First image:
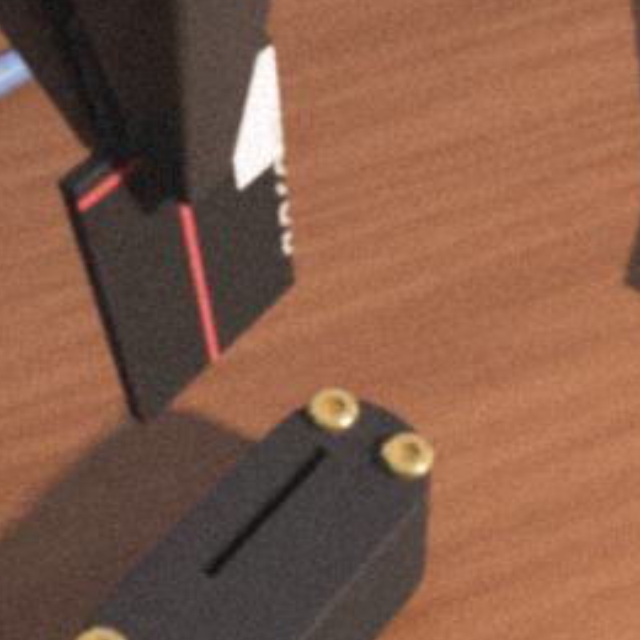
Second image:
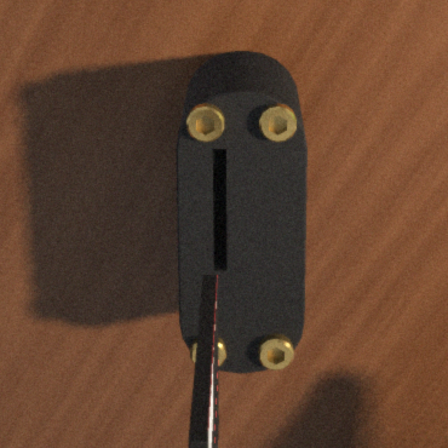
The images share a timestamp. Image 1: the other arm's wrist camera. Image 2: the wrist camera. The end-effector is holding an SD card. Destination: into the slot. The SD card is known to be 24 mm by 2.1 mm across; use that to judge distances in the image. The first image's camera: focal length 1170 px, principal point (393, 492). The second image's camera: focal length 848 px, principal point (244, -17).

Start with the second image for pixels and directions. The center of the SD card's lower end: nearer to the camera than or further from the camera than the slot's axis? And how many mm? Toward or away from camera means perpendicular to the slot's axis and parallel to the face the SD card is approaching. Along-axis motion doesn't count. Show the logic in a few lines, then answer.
The second image: leading end at (211, 349), slot at (219, 210)
The first image: leading end at (216, 348), slot at (266, 508)
Let g be the gap along the axis, d the offset away from the second image's camera, and s the offset to the right in the second image
s ≈ -0.1 mm
In the second image it looks 19.3 mm out along the axis: 0.46 g + 0.89 d = 19.3
In the first image it looks 17.6 mm out along the axis: 0.53 g - 0.53 d - 0.66 s = 17.6
Solving: g = 36.1 mm, d = 3.0 mm
Answer: Further, 3.0 mm

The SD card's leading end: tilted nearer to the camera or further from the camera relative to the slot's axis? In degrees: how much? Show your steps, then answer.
Leading end at (211, 349)
10 mm back along its center line: (208, 397)
If it were straight, that would be at (208, 397)
The difference has a component of 0.0 px nearer to the camera
At about 6.62 px/mm, that's 0.0 / 6.62 = 0.0 mm
Its rear end leans asin(0.0 / 10) = 0° that way
Answer: 0°

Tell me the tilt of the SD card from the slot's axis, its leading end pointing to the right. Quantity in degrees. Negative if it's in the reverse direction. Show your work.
Leading end at (211, 349)
10 mm back along its center line: (208, 397)
If it were straight, that would be at (208, 397)
The difference has a component of 0.0 px to the left
At about 7.58 px/mm, that's 0.0 / 7.58 = 0.0 mm
Its rear end leans asin(0.0 / 10) = 0° that way
Answer: 0
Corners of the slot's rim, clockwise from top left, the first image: (316, 443), (330, 452), (212, 578), (198, 568)
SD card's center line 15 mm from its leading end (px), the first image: (197, 248)
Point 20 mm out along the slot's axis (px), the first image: (251, 420)
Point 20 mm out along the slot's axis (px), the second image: (216, 269)
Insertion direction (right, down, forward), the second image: [0.00, -0.21, 0.98]
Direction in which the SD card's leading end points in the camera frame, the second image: [0.00, -0.21, 0.98]
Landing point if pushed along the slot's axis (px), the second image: (218, 225)
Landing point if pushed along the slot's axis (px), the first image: (250, 523)

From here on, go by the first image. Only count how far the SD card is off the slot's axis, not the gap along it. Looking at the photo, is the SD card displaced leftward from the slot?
Yes
